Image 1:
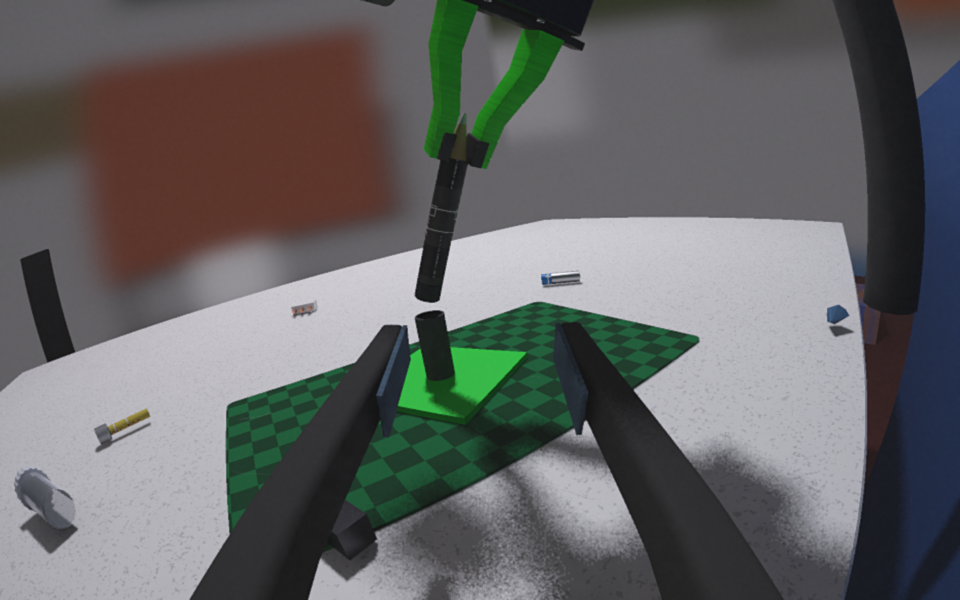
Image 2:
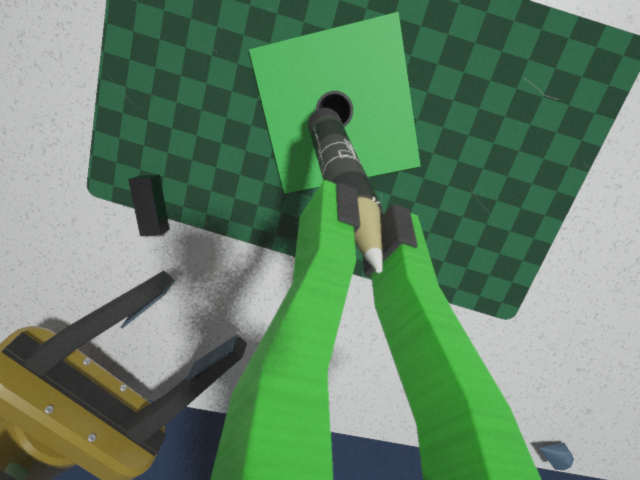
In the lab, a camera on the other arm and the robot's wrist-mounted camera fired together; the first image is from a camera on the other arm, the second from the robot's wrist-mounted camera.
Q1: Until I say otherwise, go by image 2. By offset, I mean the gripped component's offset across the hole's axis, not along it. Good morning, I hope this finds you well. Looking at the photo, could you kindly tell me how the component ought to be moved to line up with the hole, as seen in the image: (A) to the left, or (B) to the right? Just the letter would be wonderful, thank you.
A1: B

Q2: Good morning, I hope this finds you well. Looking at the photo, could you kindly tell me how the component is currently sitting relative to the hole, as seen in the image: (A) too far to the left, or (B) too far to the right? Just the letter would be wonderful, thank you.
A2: A

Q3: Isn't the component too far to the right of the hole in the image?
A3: No

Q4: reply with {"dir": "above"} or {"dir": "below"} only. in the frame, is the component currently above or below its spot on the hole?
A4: {"dir": "below"}

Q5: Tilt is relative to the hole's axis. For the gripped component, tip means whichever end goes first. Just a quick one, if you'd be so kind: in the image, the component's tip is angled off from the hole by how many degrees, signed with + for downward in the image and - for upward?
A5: -17°

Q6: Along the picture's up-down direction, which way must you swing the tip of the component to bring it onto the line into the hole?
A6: Downward

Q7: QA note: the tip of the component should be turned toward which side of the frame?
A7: Right
